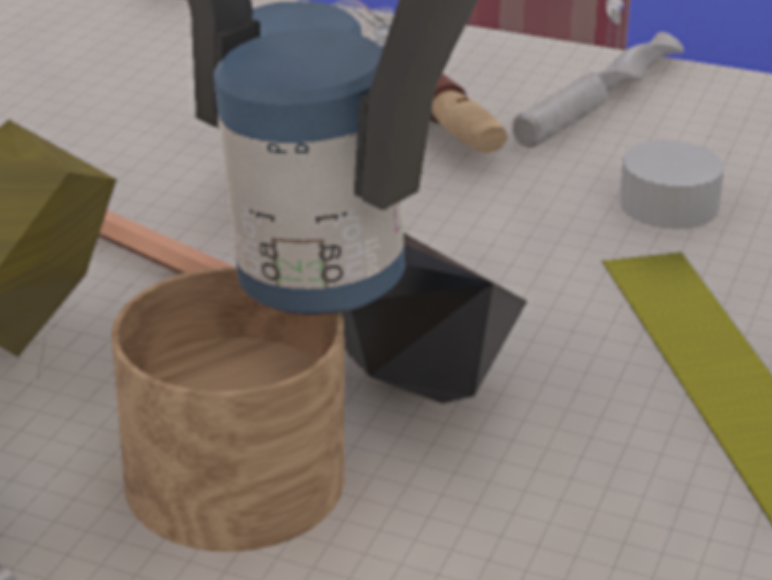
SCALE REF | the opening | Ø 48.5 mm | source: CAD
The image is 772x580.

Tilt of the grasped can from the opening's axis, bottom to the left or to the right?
right
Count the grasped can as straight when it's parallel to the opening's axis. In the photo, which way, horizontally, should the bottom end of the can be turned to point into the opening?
Left
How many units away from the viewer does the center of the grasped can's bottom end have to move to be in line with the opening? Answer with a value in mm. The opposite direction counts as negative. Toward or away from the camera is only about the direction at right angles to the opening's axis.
-18.2
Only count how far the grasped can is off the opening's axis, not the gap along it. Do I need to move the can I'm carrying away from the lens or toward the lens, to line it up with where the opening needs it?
I need to move it toward the lens.
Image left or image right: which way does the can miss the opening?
Image right
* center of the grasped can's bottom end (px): (322, 275)
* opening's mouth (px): (228, 327)
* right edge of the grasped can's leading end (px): (396, 268)
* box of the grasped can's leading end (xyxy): [248, 239, 396, 315]
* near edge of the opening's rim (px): (226, 391)
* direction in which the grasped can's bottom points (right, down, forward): [0.07, 0.88, 0.46]
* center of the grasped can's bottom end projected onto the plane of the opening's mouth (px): (322, 280)
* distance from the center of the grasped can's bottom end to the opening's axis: 28.2 mm
